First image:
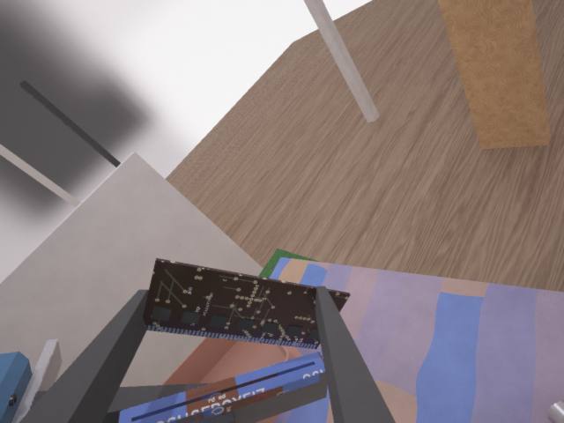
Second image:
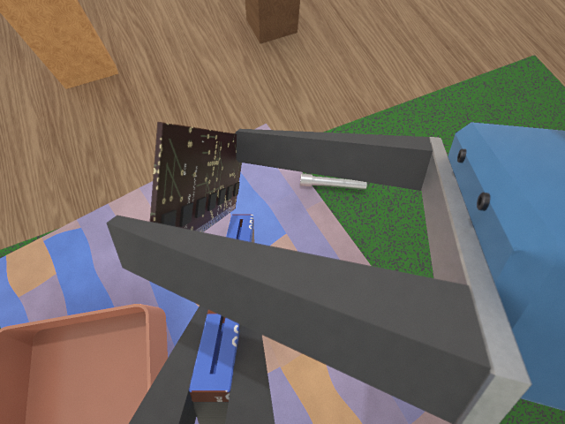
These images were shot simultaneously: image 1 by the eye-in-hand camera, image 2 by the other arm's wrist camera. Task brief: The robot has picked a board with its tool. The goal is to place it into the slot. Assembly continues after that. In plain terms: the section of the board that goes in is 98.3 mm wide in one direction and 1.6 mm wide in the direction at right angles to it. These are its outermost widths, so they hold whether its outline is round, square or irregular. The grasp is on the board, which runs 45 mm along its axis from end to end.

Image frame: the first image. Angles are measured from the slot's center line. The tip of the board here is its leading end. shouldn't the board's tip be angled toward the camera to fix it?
yes
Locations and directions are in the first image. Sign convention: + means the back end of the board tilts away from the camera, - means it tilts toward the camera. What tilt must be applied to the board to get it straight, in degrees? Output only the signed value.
+7.8
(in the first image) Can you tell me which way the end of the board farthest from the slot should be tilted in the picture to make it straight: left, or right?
Left
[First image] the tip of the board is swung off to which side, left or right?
left
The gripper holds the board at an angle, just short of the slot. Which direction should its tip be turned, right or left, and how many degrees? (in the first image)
Right, 19.8 degrees
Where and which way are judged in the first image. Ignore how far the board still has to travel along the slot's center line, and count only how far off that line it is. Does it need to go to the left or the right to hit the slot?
left
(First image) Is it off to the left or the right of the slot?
right
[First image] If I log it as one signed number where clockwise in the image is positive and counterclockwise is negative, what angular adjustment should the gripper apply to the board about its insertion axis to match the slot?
-9.3°
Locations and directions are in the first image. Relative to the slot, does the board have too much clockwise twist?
Yes.
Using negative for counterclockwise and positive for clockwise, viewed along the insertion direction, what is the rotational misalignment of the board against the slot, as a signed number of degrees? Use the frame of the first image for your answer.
+9.3°
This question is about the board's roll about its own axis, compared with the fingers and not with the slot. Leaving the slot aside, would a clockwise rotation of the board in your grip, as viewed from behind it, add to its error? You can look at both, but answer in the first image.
No
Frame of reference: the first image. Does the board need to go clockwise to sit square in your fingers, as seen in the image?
Yes
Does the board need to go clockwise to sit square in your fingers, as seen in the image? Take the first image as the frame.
Yes
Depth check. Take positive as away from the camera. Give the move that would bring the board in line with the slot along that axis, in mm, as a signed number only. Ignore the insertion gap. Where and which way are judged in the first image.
-11.7
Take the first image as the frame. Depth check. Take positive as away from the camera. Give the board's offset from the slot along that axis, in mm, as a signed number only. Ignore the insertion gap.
+11.7
